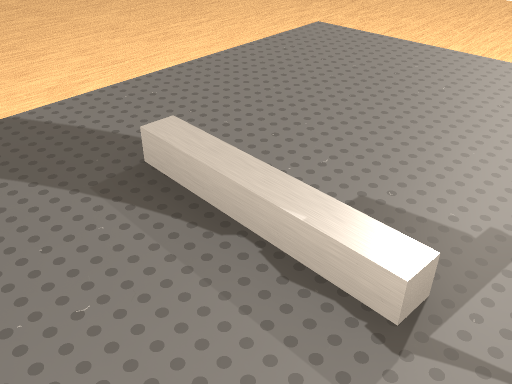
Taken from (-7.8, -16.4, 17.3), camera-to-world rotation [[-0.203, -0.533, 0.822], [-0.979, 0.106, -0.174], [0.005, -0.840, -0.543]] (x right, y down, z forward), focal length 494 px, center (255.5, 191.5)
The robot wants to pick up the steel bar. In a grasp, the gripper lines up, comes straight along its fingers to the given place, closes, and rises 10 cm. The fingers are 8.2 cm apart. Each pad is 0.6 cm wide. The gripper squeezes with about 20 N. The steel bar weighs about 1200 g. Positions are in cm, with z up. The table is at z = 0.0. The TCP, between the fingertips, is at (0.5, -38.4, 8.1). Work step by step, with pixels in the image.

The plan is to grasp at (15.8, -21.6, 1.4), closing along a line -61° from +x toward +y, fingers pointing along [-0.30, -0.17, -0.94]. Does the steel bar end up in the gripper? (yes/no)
Open fingertips: (202, 223) and (308, 173)
Their height above the table: 1.4 cm
Way in: clear.
The fingers overlap it by 1.5 cm from their tips.
Width at the pads: 2.7 cm
Once gripped, the pads press on it head-on.
Weight: about 1200 g
Center of mass: (260, 197)
The pads can hold that.
Answer: yes
